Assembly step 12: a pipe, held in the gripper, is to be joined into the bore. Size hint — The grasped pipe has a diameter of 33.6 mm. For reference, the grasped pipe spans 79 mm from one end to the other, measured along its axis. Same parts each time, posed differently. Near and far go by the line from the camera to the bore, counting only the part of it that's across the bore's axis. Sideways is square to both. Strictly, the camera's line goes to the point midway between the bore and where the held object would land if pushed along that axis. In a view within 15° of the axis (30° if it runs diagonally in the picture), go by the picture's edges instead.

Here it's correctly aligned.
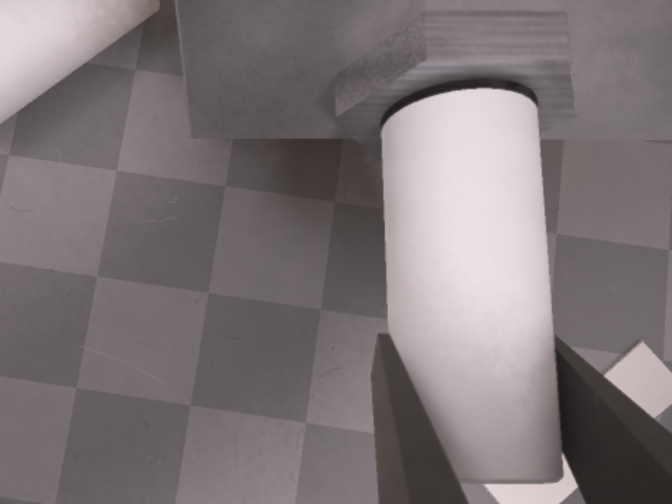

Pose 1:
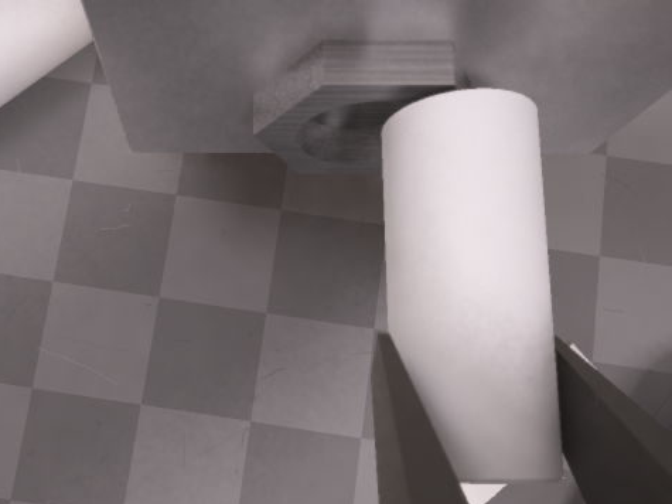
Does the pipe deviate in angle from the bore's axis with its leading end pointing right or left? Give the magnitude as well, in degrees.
0.0°
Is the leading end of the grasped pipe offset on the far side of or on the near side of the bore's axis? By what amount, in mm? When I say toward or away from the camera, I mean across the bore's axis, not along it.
5.3 mm to the near side
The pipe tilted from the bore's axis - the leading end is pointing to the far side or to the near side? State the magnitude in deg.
0.0°
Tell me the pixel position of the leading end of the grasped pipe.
[456, 126]
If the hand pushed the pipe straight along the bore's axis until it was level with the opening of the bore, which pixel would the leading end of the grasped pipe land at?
[456, 114]
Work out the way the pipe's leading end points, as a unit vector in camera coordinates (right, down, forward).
[0.00, -0.99, 0.15]

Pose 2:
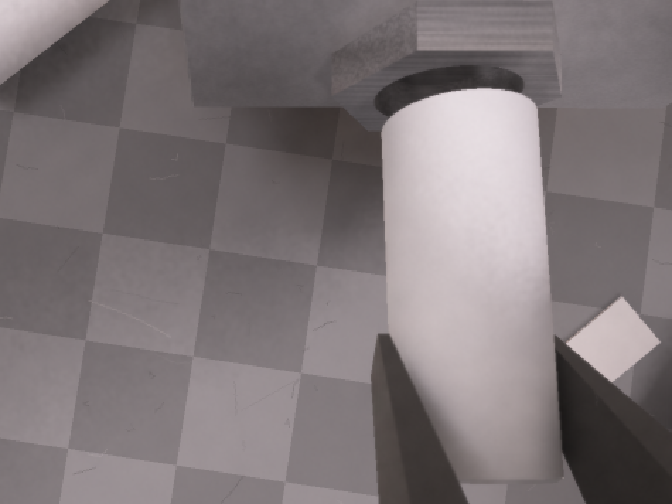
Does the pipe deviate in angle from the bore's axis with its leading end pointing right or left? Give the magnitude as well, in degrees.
2.1° left
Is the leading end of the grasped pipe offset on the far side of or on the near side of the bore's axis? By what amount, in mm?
6.6 mm to the near side
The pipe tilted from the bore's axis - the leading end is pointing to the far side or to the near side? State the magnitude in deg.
6.0° to the far side
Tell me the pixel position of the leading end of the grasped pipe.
[456, 126]
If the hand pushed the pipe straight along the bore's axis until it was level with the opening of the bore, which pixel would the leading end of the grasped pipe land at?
[456, 84]
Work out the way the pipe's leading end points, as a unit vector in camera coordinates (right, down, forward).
[0.00, -0.99, 0.15]

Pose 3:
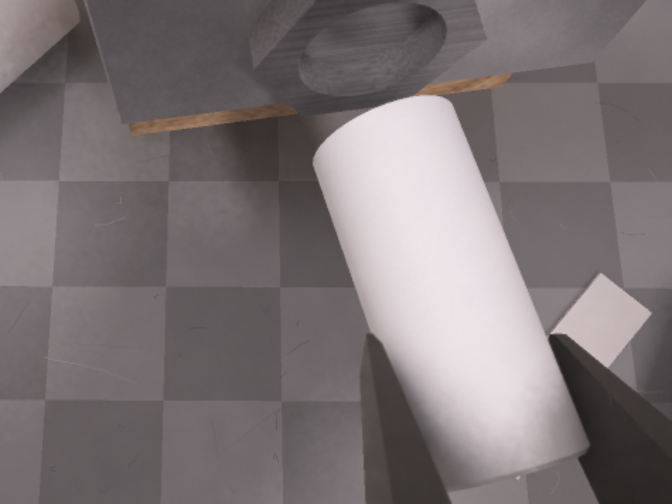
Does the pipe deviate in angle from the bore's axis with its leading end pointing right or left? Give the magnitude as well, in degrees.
7.6° left
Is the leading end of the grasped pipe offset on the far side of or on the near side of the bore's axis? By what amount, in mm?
4.6 mm to the far side
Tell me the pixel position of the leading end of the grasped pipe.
[381, 140]
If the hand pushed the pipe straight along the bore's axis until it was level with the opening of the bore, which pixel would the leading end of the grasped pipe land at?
[366, 67]
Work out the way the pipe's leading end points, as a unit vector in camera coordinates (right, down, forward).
[-0.28, -0.94, 0.21]

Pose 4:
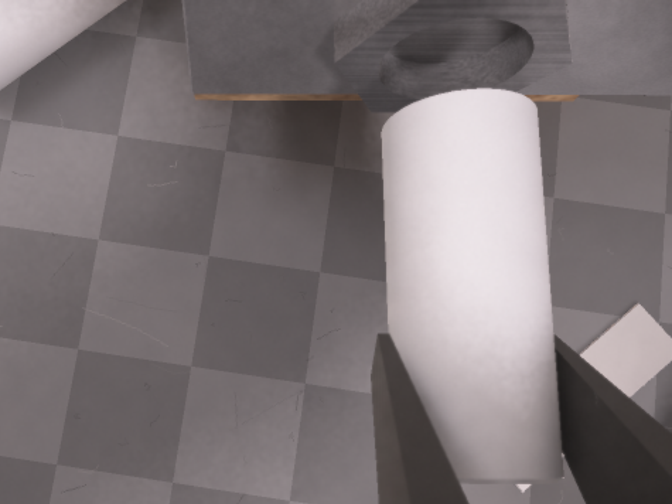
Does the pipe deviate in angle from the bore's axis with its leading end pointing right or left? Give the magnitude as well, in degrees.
0.0°
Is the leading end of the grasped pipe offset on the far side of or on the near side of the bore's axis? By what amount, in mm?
0.1 mm to the near side
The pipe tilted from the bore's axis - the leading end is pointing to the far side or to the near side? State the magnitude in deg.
0.0°
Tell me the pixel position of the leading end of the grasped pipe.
[456, 126]
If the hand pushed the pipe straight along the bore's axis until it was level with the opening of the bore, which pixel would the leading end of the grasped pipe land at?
[453, 63]
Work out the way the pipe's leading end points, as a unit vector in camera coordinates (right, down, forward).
[0.00, -0.99, 0.15]

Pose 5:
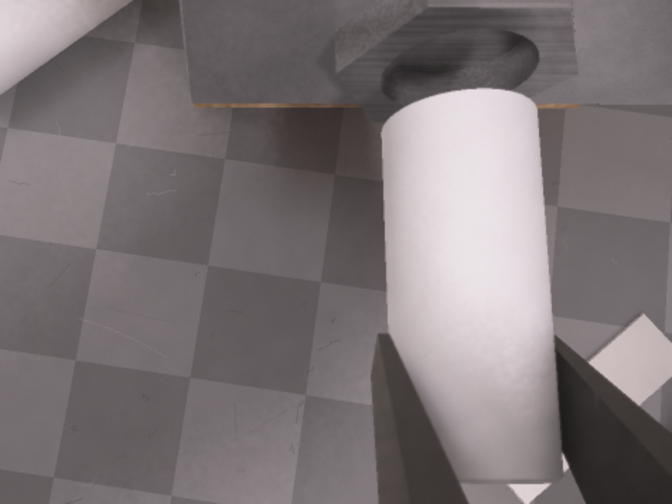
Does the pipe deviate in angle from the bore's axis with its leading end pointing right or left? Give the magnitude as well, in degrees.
0.0°
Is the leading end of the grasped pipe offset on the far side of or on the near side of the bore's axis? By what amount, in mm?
2.3 mm to the far side
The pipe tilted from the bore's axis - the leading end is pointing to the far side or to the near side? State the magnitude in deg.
0.0°
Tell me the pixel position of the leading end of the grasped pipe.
[456, 126]
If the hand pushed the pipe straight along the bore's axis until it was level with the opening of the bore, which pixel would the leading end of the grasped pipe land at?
[454, 79]
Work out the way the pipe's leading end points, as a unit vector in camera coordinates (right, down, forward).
[0.00, -0.99, 0.15]

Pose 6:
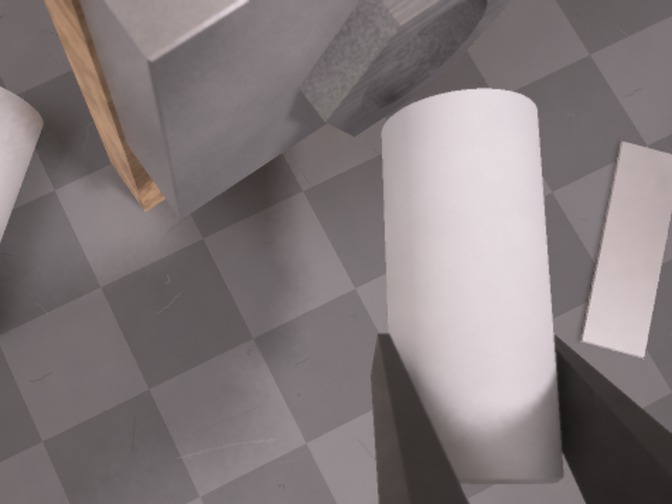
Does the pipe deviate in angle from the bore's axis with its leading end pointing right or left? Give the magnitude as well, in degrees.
29.6° right
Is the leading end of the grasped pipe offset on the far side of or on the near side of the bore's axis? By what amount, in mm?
0.0 mm
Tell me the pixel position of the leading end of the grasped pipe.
[456, 126]
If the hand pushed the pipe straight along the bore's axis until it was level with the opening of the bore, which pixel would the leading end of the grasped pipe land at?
[410, 68]
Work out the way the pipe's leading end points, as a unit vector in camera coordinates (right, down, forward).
[0.00, -0.99, 0.15]

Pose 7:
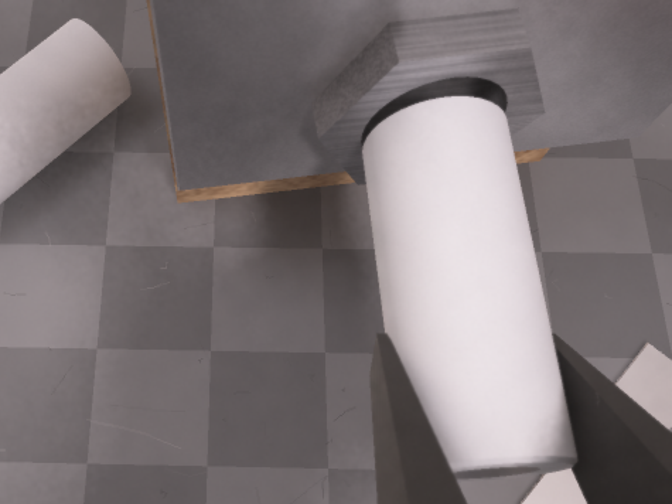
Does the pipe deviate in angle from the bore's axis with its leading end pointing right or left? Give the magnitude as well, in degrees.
4.3° right
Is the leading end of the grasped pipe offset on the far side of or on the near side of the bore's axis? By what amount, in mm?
2.4 mm to the far side
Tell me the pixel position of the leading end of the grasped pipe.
[432, 141]
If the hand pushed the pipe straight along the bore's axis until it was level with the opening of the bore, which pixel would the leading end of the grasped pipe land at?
[430, 132]
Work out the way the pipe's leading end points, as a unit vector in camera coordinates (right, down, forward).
[-0.04, -0.95, 0.32]
